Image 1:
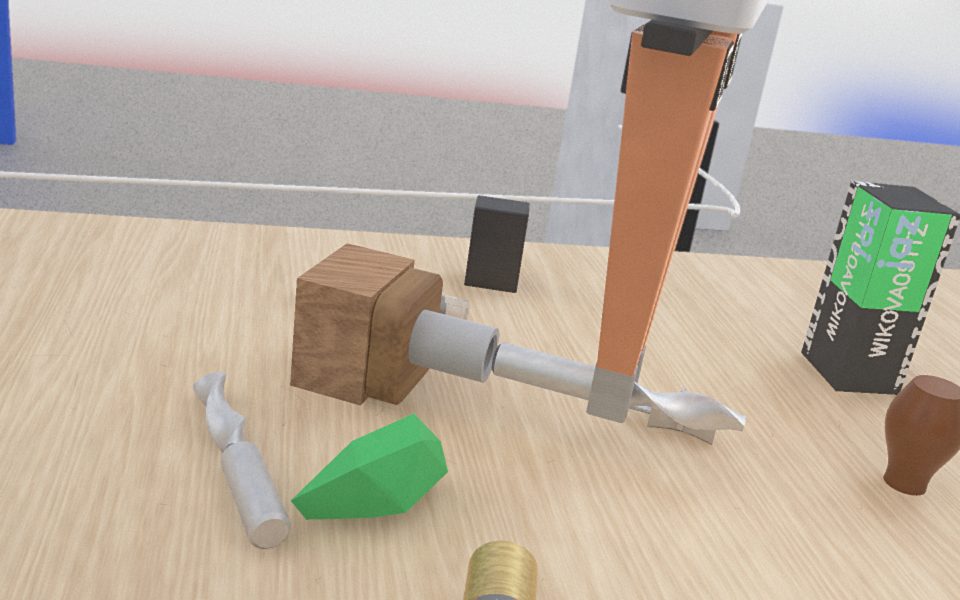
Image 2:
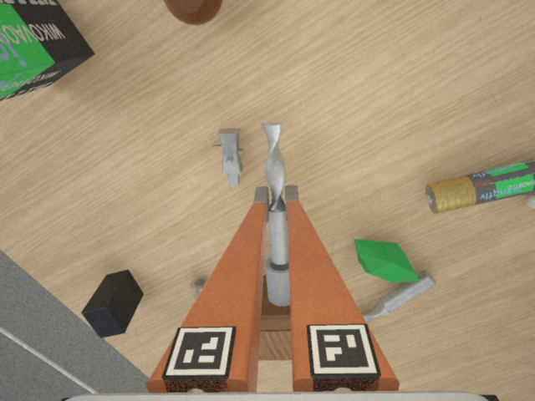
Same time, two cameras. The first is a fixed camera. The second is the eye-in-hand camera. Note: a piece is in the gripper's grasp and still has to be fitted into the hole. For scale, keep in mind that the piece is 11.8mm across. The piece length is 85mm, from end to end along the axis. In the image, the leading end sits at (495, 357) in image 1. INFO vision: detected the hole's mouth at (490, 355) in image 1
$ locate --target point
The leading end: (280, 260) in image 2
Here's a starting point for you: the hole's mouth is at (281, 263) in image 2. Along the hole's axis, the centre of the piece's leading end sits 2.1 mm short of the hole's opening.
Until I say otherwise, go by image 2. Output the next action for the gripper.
It's lined up and straight, so guide it straight in.
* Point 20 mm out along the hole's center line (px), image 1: (545, 370)
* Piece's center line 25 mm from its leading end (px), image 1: (565, 376)
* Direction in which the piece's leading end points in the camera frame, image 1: [-0.94, -0.24, 0.22]
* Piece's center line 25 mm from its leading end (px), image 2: (278, 225)
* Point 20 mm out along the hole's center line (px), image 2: (279, 236)
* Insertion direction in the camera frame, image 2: [0.07, 0.88, 0.48]
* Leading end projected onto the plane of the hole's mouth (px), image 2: (280, 262)
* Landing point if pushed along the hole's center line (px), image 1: (490, 356)
